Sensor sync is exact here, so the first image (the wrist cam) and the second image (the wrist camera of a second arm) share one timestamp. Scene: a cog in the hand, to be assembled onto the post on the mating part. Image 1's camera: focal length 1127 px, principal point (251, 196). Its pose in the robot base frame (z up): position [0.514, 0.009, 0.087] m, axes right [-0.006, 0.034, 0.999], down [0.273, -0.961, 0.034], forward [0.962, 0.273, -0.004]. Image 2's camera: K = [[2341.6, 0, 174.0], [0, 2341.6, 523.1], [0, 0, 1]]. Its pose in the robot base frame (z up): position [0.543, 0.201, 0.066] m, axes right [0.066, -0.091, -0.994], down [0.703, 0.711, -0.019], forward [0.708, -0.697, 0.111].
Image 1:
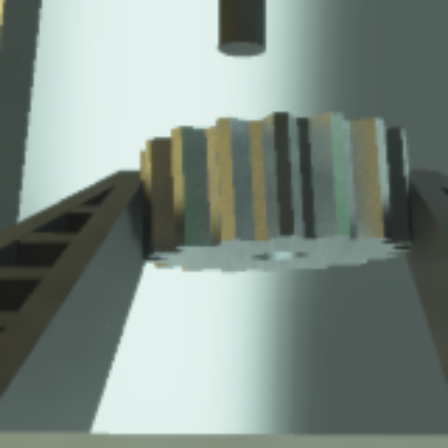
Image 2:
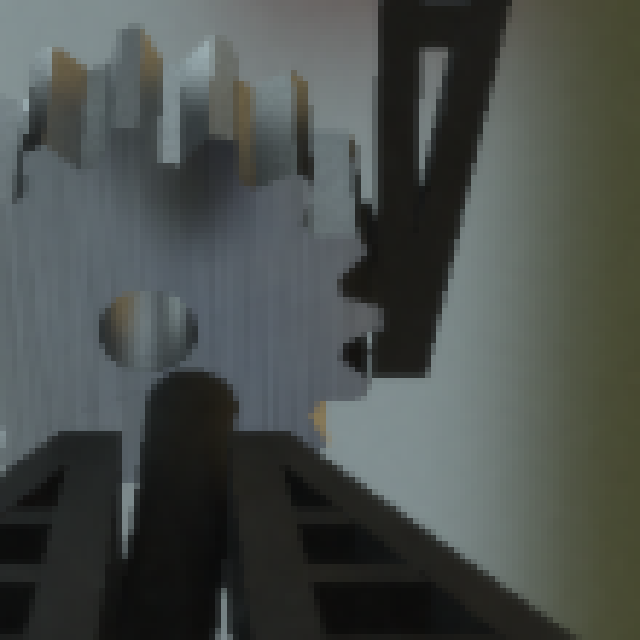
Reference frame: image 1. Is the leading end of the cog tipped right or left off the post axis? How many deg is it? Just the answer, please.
3° left
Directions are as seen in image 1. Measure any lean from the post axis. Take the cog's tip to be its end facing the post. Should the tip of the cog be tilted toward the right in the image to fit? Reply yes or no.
yes
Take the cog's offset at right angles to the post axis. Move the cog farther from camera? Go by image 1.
No
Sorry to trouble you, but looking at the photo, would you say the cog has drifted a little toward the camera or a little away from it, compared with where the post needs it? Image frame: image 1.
away
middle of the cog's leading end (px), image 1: (273, 146)
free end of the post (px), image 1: (241, 49)
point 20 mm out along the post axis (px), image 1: (240, 188)
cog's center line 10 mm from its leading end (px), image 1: (277, 215)
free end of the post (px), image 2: (192, 405)
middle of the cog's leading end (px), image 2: (147, 331)
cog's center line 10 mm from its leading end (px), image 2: (150, 262)
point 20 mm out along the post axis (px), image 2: (207, 257)
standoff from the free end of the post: 13.4 mm
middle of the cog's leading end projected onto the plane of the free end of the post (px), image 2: (134, 434)
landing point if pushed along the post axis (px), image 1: (273, 55)
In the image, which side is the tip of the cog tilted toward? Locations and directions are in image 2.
Right
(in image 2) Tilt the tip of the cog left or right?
Left
